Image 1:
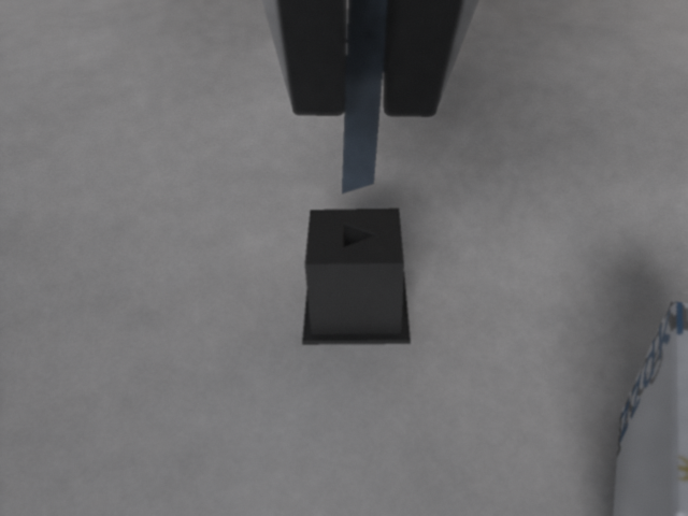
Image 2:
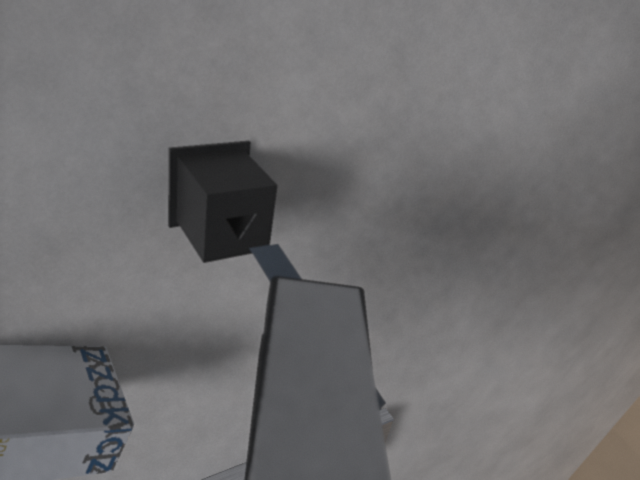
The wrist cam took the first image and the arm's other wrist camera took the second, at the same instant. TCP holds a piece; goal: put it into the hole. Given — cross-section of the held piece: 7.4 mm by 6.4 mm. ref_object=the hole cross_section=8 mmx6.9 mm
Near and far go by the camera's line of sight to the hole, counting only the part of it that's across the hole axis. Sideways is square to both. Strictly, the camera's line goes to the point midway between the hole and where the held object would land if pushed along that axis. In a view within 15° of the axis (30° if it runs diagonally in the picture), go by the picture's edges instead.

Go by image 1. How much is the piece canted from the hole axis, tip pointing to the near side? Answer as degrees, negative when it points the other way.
-2
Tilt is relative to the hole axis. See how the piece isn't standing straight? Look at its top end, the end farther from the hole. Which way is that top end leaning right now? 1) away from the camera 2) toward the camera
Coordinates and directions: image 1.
2
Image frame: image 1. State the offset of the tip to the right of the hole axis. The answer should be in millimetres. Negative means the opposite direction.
-0.1
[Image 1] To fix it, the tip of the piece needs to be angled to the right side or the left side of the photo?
It needs to be angled to the right side.
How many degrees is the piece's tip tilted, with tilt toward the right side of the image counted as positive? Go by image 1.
-4°
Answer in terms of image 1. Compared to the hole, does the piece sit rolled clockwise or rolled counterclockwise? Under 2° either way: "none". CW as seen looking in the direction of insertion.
none
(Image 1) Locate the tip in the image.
(352, 183)
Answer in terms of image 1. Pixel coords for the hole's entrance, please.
(354, 234)
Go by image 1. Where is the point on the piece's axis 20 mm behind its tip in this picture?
(357, 91)
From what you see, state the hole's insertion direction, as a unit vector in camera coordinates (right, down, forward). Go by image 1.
[0.04, 0.76, 0.65]
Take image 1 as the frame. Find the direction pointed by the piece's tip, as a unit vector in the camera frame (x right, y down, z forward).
[-0.03, 0.73, 0.68]
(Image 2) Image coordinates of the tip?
(262, 253)
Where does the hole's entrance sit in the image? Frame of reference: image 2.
(240, 224)
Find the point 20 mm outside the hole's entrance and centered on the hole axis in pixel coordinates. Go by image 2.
(275, 269)
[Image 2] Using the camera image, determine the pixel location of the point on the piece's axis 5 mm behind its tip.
(271, 266)
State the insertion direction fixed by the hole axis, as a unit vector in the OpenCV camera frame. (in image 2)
[-0.50, -0.54, 0.68]
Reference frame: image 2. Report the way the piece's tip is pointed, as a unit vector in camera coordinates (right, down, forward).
[-0.45, -0.59, 0.67]
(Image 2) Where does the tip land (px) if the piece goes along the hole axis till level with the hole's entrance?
(240, 224)
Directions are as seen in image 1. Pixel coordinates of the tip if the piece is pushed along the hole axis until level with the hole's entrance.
(354, 235)
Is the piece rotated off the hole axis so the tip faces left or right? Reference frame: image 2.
right
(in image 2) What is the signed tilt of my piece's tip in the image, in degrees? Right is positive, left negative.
4°
